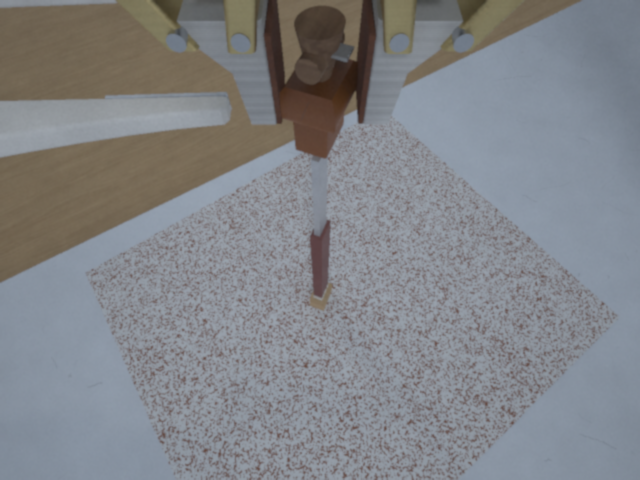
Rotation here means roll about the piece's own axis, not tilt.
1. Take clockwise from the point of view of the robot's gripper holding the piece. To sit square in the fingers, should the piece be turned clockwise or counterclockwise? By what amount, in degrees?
Counterclockwise, 22°

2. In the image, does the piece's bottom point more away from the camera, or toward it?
Away

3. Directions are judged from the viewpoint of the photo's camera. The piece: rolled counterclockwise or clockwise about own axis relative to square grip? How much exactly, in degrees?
Clockwise, 22°
